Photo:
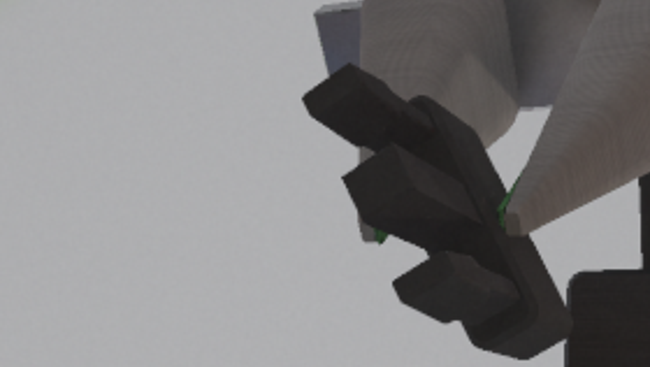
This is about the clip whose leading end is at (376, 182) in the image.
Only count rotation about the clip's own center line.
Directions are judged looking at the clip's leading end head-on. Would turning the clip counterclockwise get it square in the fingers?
no
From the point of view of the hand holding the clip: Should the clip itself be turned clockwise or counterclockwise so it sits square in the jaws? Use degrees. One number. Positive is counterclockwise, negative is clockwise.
29
